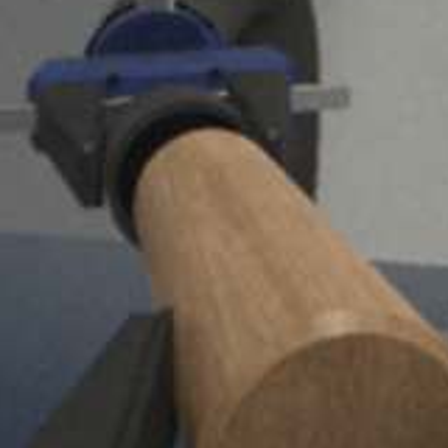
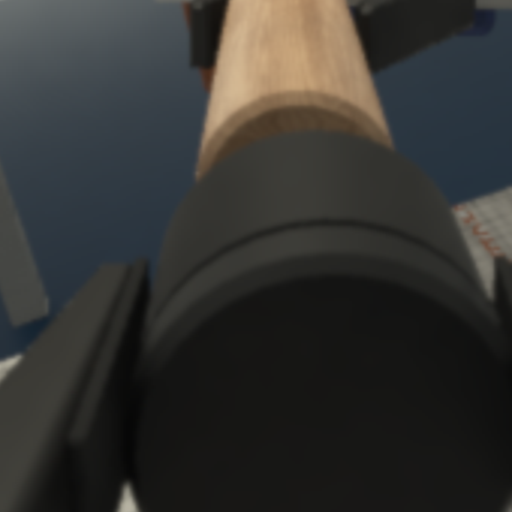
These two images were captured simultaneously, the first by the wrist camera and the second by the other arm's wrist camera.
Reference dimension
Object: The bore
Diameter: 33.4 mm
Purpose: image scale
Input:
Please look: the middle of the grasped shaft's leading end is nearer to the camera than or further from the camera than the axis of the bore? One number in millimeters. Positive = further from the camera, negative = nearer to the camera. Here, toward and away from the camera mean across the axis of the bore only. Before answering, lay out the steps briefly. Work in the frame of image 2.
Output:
Image 2: tip at (299, 193), bore at (313, 276)
Image 1: tip at (208, 201), bore at (190, 183)
Let g be the gap along the axis, d the offset away from image 2's camera, and s the offset to the right in image 2
s ≈ -1.0 mm
In image 2 it looks 11.5 mm out along the axis: 0.46 g - 0.89 d - 0.01 s = 11.5
In image 1 it looks 4.9 mm out along the axis: 0.25 g + 0.85 d - 0.45 s = 4.9
Solving: g = 22.4 mm, d = -1.3 mm
Answer: -1.3
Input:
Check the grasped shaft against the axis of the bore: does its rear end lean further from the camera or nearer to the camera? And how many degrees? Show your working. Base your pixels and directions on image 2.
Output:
Tip at (299, 193)
50 mm back along its center line: (292, 87)
If it were straight, that would be at (290, 88)
The difference has a component of 0.0 px nearer to the camera
At about 5.02 px/mm, that's 0.0 / 5.02 = 0.0 mm
Its rear end leans asin(0.0 / 50) = 0° that way
Answer: 0 deg
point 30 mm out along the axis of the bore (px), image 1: (208, 217)
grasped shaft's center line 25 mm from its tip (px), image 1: (226, 235)
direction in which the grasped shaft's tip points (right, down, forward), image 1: [-0.23, -0.07, 0.97]
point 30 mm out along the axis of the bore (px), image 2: (304, 180)
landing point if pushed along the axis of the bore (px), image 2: (304, 266)
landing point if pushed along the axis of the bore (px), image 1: (195, 177)
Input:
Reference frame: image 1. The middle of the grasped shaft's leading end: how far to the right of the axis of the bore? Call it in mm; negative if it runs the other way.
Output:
1.0
